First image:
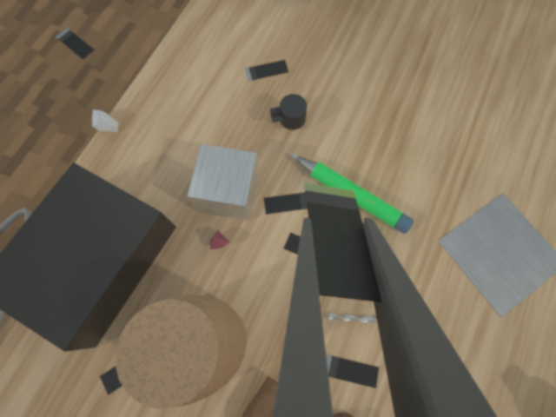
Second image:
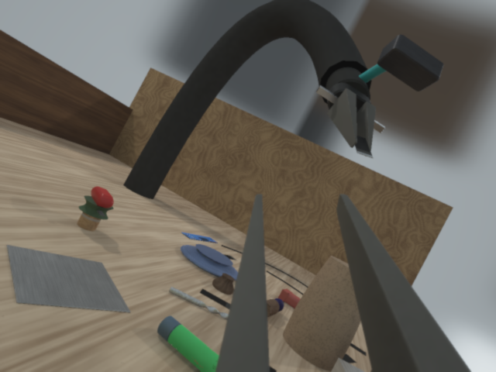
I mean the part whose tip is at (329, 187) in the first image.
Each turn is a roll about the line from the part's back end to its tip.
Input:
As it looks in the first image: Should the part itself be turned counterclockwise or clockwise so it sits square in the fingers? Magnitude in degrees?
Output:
12.3° counterclockwise

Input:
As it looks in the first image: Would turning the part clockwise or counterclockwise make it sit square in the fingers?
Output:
Counterclockwise

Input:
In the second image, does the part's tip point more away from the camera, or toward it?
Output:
Toward

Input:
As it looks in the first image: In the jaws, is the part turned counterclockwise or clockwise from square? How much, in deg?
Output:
12.3° clockwise
